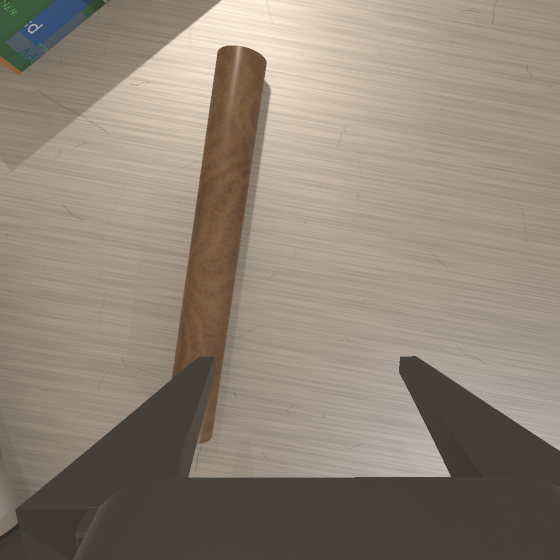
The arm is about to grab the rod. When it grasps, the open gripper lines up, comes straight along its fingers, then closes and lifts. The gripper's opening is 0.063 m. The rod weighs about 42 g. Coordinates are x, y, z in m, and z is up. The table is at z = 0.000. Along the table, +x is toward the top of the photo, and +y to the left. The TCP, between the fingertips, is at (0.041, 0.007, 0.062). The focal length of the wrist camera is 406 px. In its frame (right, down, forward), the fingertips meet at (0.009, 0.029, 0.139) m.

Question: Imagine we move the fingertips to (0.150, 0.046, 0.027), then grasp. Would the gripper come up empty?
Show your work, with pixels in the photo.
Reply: Open fingertips: (130, 82) and (282, 82)
Their height above the table: 0.027 m
Way in: clear.
Between the pads: nothing. They close 0.004 m short of it.
Answer: Yes.
